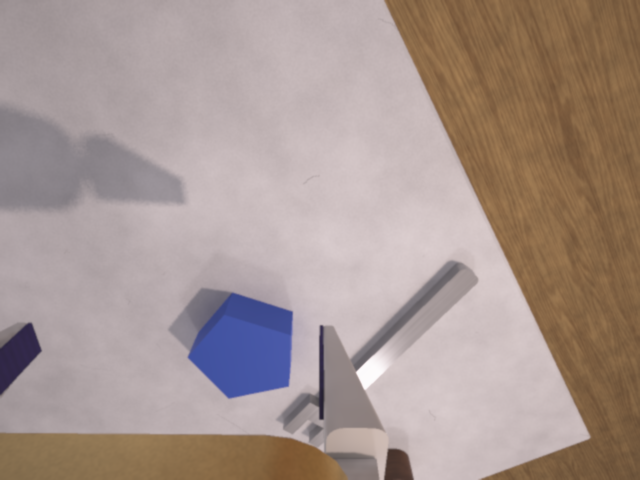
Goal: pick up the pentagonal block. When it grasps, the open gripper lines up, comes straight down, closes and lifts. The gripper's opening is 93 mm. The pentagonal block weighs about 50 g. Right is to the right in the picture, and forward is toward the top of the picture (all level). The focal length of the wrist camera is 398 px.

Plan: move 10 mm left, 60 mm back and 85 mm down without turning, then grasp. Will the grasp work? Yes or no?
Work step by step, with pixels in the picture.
Open fingertips: (143, 325) and (301, 327)
Their height above the table: 9 mm
Way in: clear.
The fingers overlap it by 14 mm from their tips.
Width at the pads: 50 mm
Once gripped, the pads press on it about 20° from head-on.
Weight: about 50 g
Center of mass: (247, 346), 13 mm horizontally from the middle of where it's gripped
The pads can hold that.
Answer: Yes
